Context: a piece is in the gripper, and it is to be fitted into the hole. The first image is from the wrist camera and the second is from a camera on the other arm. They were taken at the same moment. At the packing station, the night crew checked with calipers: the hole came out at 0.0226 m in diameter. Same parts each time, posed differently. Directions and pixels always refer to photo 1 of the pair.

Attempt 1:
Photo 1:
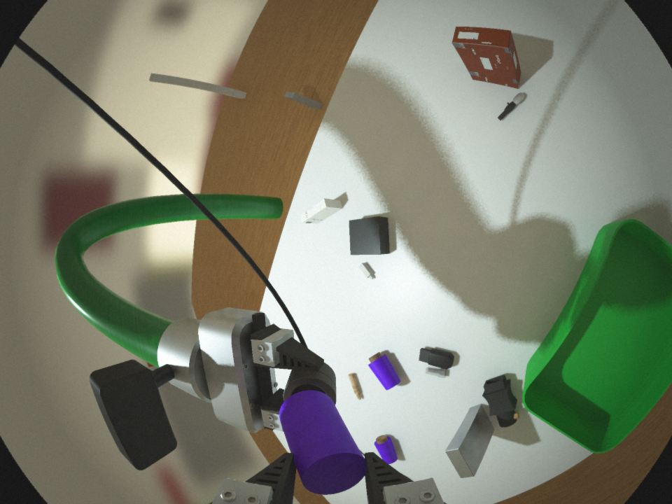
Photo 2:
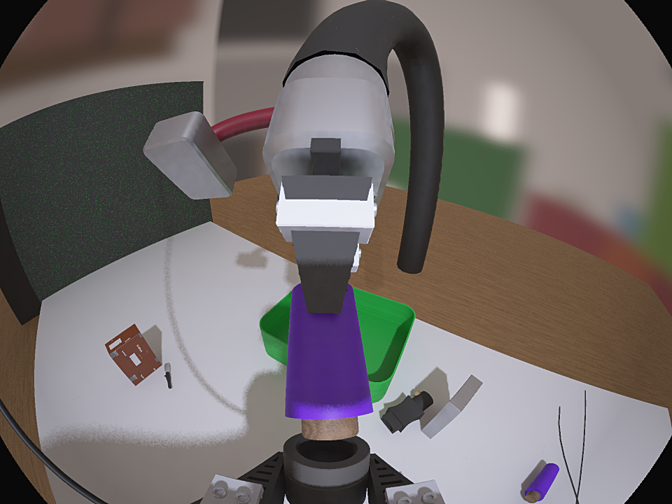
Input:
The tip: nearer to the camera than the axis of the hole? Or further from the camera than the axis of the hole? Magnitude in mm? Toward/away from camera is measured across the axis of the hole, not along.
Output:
1.8 mm further

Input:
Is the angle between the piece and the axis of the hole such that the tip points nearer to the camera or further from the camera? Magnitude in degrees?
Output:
8.6° further

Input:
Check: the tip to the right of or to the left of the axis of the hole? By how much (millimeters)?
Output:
1.9 mm left

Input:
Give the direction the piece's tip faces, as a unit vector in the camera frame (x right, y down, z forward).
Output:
[-0.31, 0.09, 0.95]

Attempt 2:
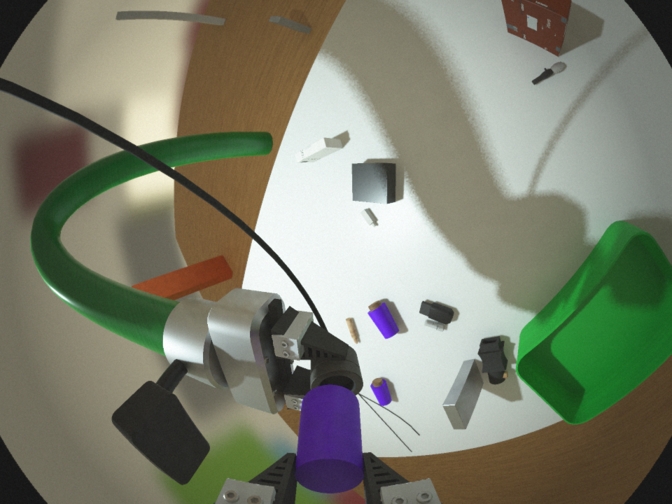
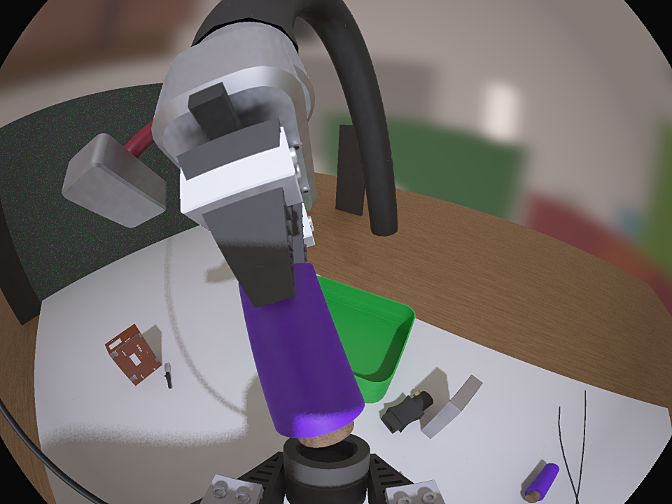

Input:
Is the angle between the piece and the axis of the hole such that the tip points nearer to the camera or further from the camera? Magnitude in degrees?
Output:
18.6° further

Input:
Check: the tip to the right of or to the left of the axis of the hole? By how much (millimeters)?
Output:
4.9 mm left

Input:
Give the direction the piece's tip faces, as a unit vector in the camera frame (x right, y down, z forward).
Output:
[-0.01, 0.00, 1.00]

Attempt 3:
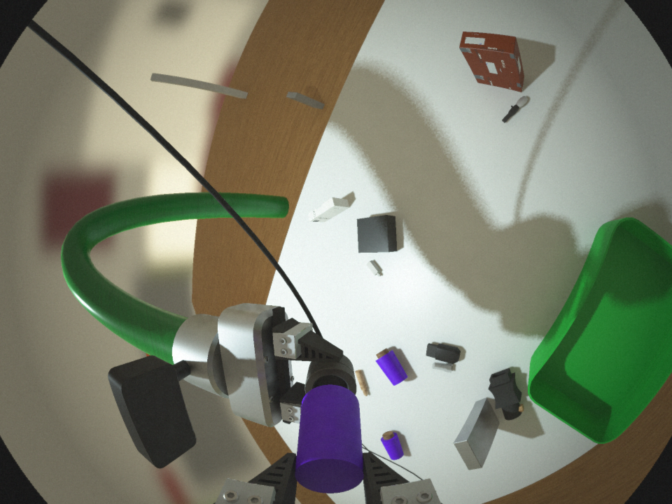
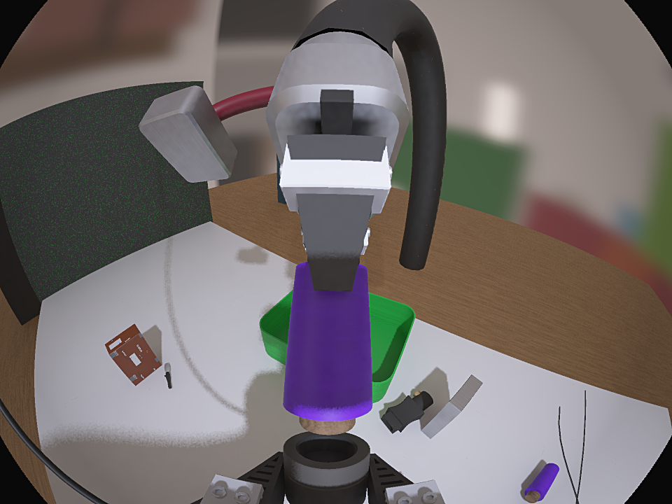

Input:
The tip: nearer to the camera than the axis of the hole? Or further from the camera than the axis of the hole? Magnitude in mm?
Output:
0.0 mm

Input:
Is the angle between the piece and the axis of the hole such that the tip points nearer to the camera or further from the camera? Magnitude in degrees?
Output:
0.0°

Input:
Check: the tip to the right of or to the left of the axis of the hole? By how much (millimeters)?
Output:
0.0 mm

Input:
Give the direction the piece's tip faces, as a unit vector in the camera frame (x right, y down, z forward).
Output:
[-0.01, 0.00, 1.00]
